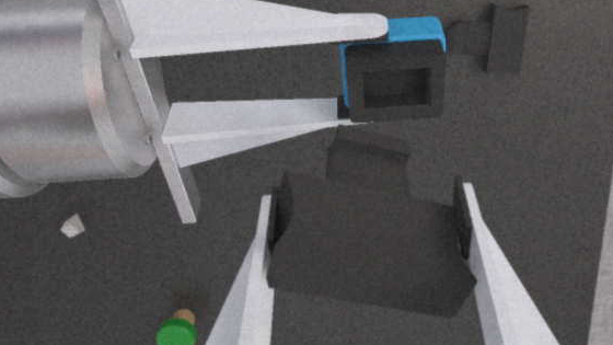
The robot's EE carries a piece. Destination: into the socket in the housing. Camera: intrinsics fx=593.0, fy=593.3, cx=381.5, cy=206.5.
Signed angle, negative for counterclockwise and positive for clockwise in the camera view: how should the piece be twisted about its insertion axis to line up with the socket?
-19.7°
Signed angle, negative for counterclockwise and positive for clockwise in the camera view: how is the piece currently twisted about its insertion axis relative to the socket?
19.7°
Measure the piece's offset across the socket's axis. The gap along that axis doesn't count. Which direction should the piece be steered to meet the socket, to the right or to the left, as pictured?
It should be steered to the right.
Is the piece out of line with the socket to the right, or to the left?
left
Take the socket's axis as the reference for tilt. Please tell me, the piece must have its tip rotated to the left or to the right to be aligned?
To the left.
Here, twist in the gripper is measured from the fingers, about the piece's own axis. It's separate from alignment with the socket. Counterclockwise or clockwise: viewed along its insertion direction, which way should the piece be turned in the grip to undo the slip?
It should be turned counterclockwise in the grip.
